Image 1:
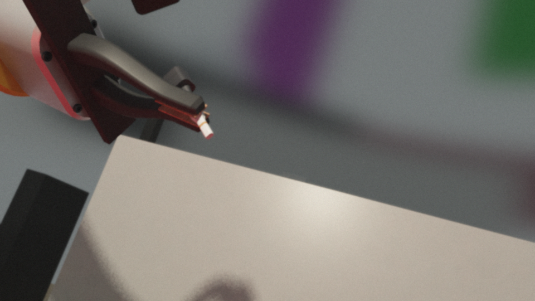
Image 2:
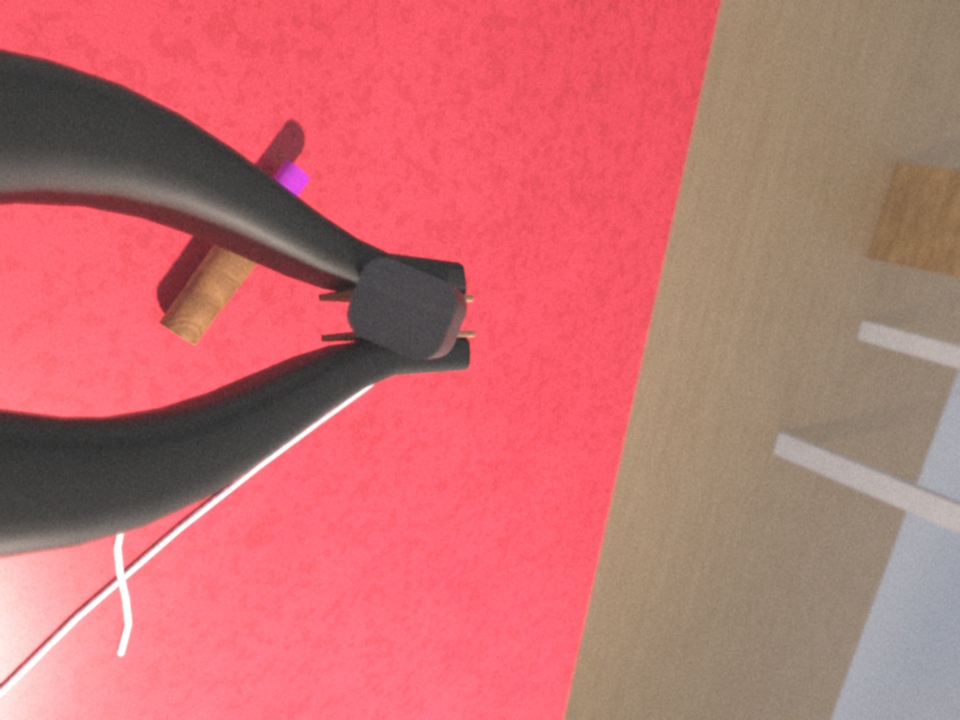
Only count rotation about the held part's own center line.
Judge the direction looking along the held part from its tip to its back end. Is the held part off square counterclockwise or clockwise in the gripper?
counterclockwise
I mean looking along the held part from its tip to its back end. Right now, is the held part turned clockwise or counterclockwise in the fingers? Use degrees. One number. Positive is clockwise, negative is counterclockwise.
-26
